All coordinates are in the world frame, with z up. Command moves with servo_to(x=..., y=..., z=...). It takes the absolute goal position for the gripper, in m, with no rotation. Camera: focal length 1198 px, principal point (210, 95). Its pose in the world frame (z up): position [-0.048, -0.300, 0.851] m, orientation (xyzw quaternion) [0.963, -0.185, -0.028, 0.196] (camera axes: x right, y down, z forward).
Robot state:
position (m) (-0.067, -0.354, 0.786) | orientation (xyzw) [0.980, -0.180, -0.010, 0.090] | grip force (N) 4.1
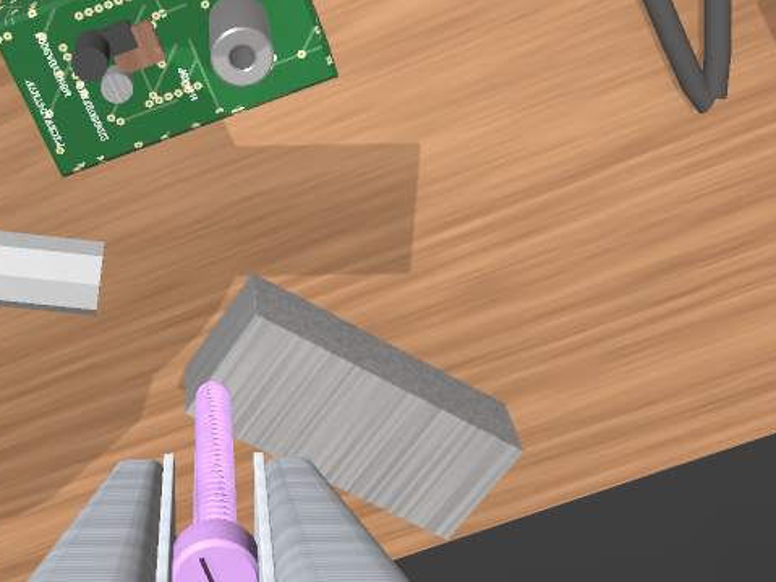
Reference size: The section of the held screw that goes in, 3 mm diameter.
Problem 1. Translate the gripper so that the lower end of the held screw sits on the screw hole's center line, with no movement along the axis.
servo_to(x=-0.062, y=-0.358, z=0.786)
